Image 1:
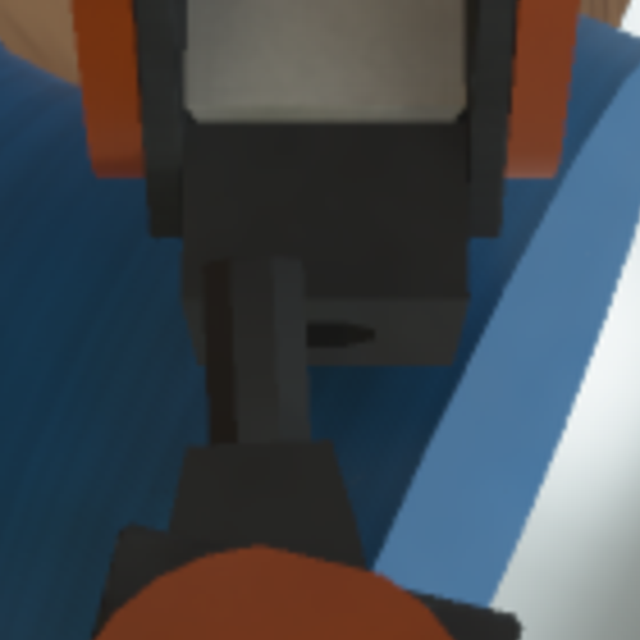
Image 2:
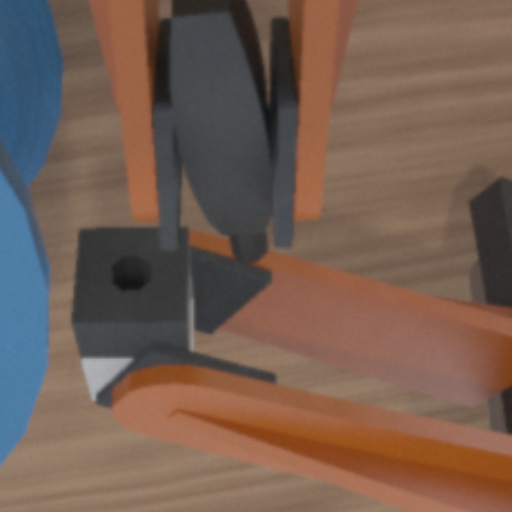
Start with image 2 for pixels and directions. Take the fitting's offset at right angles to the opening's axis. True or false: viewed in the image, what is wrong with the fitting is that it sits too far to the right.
True
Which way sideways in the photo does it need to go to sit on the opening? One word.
left
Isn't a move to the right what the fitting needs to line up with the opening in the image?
No
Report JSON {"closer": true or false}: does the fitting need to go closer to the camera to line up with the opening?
{"closer": true}
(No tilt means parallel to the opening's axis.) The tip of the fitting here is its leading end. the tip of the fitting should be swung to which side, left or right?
left
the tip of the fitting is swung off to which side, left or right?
right
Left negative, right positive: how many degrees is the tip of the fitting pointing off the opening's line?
7°
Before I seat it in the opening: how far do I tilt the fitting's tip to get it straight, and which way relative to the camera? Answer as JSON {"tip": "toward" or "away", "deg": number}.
{"tip": "toward", "deg": 2}
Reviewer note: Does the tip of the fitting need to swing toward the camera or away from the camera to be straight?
The tip needs to swing 2° toward the camera.
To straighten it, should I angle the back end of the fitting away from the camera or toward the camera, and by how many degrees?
Away from the camera, 2 degrees
